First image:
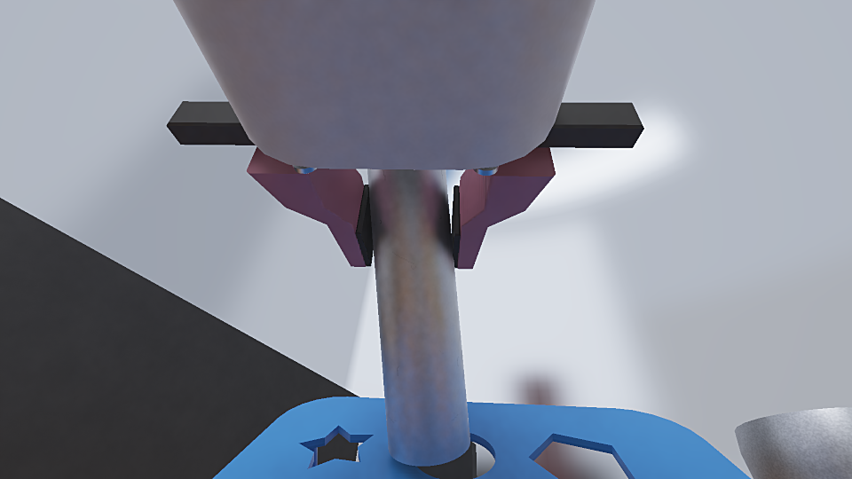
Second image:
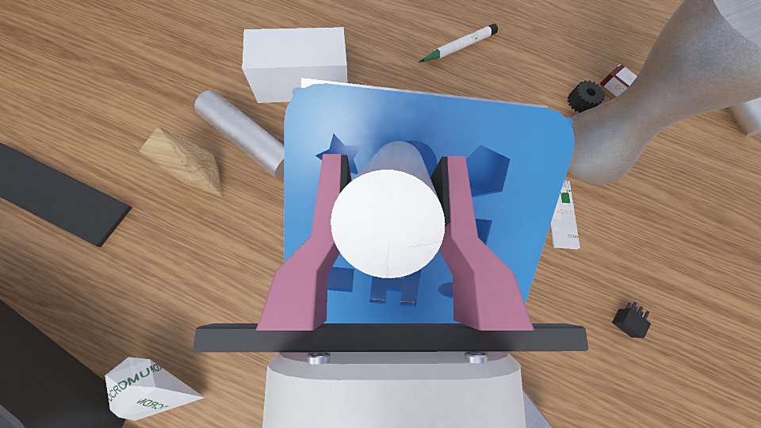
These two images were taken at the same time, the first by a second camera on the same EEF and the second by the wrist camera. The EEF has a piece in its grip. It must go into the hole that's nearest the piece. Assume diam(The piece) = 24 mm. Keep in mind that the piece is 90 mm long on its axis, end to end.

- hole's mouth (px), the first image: [453, 452]
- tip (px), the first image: [429, 442]
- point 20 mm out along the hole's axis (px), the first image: [452, 383]
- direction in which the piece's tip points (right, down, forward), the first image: [0.09, 0.99, -0.07]
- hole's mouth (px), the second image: [412, 165]
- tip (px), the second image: [398, 166]
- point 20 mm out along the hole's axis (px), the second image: [416, 175]
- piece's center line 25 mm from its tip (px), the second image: [396, 175]
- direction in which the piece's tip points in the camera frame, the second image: [0.08, -0.29, 0.96]
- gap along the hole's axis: 2.8 mm
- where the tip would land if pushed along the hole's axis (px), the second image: [397, 165]
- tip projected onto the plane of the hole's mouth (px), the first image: [429, 452]

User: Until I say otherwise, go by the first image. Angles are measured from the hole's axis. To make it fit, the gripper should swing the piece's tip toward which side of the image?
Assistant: Left

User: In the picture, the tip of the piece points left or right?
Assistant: right

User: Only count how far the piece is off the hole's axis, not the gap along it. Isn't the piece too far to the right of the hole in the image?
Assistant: No

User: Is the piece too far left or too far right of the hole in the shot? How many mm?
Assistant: Left, 7.0 mm

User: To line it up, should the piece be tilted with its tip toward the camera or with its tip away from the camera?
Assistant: Tilt it 4° with its tip away from the camera.

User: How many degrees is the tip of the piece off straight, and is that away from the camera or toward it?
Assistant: 4°, toward the camera
